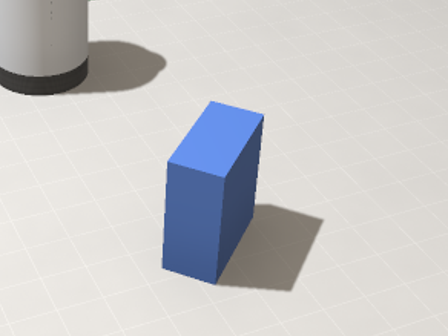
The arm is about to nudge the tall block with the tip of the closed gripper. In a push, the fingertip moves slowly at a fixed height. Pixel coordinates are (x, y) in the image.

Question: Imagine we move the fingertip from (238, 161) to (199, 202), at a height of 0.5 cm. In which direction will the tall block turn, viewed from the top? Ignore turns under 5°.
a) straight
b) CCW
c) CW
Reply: b
